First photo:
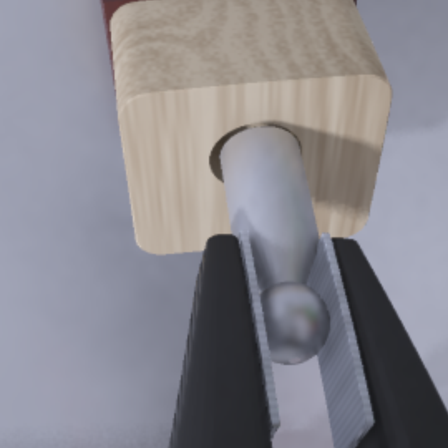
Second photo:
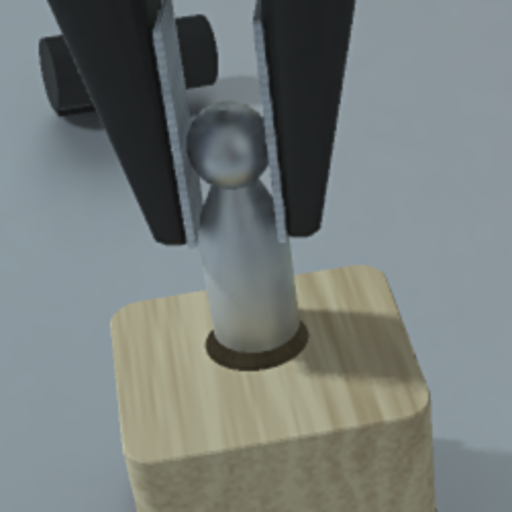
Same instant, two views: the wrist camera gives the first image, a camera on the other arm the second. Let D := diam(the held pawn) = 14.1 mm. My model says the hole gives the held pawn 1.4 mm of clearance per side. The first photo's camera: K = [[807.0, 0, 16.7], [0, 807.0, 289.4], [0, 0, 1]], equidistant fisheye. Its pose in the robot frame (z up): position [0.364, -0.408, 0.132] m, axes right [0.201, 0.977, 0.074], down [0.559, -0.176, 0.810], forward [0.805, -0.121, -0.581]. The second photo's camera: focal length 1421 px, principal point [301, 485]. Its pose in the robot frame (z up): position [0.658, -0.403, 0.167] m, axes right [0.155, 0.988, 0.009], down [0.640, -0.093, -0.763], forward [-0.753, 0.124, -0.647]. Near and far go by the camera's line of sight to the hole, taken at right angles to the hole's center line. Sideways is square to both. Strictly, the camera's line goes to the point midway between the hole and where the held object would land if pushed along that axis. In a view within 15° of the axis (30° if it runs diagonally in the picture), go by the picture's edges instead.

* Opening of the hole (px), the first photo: [255, 157]
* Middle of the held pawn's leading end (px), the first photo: [259, 151]
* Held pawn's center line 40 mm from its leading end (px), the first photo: [294, 360]
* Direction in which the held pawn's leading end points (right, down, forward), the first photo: [0.03, -0.86, 0.51]
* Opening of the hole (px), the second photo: [256, 339]
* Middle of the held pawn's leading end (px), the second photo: [257, 327]
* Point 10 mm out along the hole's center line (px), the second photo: [249, 287]
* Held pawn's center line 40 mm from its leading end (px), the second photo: [223, 107]
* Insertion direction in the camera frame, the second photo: [0.10, 0.75, 0.66]
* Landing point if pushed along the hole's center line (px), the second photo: [257, 331]
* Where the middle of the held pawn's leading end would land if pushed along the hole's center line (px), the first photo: [258, 148]
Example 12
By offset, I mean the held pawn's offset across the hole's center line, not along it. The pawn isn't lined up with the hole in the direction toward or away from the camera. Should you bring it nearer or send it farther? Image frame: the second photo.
Nearer
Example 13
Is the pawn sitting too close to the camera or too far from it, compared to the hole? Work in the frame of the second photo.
Too far
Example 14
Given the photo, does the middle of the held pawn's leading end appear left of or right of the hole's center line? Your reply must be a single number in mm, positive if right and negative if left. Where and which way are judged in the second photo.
0.3
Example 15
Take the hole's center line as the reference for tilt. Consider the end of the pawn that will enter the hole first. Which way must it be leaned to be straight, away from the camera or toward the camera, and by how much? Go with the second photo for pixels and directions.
Toward the camera, 4°
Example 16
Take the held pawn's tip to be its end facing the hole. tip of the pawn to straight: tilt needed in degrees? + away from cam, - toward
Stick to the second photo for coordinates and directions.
-4°
